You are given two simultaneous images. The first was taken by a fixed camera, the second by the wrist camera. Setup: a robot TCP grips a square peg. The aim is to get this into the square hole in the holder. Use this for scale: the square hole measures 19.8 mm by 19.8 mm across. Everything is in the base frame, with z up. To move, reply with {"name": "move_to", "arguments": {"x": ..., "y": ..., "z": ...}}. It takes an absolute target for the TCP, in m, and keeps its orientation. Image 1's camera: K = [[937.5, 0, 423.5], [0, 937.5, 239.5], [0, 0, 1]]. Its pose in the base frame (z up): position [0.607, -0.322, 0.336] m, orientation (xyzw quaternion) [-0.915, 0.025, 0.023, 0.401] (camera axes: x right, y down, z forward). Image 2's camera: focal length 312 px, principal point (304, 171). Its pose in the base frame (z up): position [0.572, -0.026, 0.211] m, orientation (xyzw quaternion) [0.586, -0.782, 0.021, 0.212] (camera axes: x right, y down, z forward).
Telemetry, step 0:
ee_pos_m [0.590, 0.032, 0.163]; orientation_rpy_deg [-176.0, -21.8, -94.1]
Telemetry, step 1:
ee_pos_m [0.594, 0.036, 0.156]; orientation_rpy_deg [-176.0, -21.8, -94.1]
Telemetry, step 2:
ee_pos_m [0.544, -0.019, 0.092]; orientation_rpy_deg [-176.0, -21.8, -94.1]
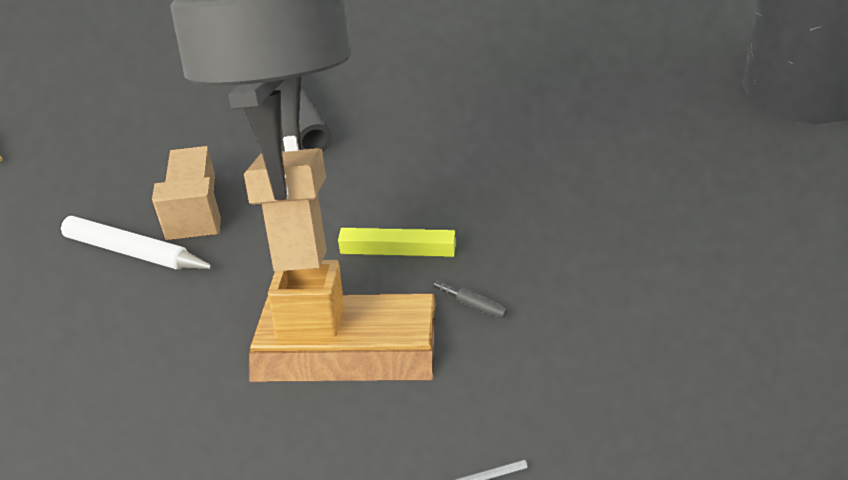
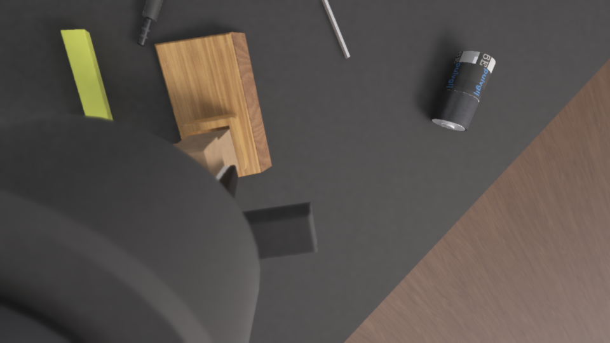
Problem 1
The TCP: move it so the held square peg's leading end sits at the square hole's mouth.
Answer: {"name": "move_to", "arguments": {"x": 0.544, "y": -0.020, "z": 0.083}}
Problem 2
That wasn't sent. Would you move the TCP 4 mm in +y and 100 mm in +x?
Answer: {"name": "move_to", "arguments": {"x": 0.644, "y": -0.015, "z": 0.092}}
